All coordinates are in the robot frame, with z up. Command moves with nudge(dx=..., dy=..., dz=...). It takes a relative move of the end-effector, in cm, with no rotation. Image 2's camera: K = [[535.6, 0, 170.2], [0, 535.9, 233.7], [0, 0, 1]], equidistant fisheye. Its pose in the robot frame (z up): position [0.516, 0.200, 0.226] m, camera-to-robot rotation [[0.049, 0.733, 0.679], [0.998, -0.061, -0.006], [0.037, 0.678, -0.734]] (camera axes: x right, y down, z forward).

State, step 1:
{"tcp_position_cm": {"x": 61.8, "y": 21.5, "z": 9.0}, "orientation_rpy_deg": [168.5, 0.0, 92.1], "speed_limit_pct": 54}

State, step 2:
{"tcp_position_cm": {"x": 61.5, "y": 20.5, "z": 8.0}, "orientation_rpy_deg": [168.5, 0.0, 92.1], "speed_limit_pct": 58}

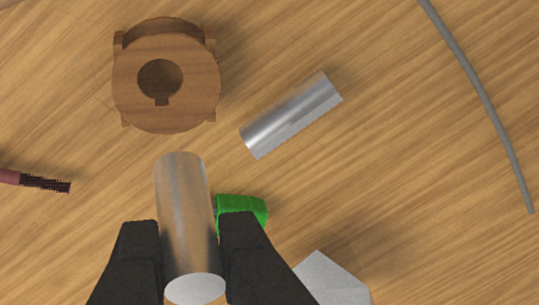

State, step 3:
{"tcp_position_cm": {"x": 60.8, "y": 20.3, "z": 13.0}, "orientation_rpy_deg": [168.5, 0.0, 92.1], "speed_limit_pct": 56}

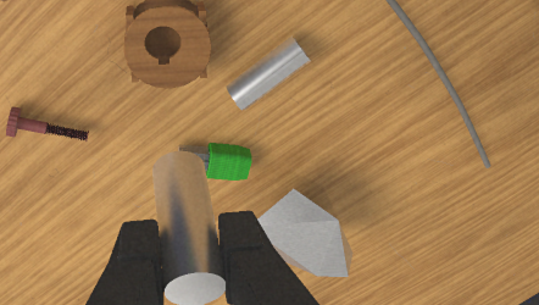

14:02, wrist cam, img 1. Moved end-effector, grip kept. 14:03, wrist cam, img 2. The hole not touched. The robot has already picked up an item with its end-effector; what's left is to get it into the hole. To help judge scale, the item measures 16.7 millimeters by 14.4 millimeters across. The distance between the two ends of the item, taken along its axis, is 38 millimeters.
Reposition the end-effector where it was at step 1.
nudge(dx=1.0, dy=1.2, dz=-4.0)
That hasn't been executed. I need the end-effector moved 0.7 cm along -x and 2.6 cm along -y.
nudge(dx=-0.7, dy=-2.6, dz=0.0)
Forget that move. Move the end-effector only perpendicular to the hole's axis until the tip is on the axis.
nudge(dx=0.0, dy=-0.2, dz=0.0)
